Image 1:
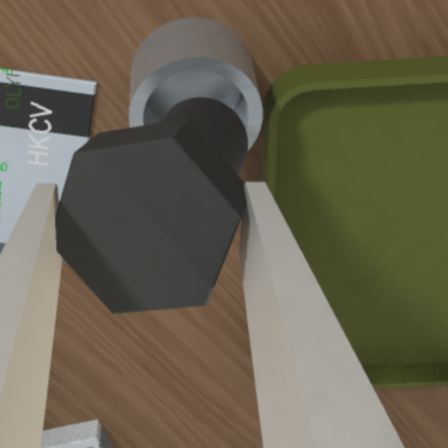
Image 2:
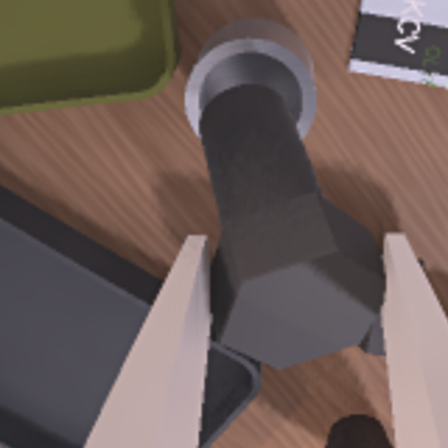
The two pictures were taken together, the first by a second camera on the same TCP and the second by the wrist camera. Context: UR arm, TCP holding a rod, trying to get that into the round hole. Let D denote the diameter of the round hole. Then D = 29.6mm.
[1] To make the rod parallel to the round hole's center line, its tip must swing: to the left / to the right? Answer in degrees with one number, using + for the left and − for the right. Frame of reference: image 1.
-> 11
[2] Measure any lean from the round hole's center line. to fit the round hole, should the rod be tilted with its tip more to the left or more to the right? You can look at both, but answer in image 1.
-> left
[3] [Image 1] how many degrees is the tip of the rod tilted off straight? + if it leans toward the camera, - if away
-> -18°
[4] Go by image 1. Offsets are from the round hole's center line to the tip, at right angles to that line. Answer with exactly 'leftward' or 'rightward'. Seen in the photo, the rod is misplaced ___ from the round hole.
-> rightward
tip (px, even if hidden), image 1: (202, 141)
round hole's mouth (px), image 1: (195, 118)
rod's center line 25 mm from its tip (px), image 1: (184, 167)
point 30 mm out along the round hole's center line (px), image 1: (201, 178)
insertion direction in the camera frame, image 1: [0.01, -0.60, 0.80]
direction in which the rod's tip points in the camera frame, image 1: [0.24, -0.34, 0.91]
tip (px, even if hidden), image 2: (243, 118)
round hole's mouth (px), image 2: (250, 102)
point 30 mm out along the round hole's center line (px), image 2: (244, 141)
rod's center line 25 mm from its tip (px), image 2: (262, 178)
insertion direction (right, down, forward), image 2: [0.00, -0.52, 0.85]
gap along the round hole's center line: 1.28 cm
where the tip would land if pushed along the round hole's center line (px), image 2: (246, 103)
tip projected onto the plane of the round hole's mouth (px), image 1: (200, 117)
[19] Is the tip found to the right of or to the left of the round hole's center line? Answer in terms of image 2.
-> left
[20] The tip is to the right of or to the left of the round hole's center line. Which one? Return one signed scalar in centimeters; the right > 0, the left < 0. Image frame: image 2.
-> -0.12
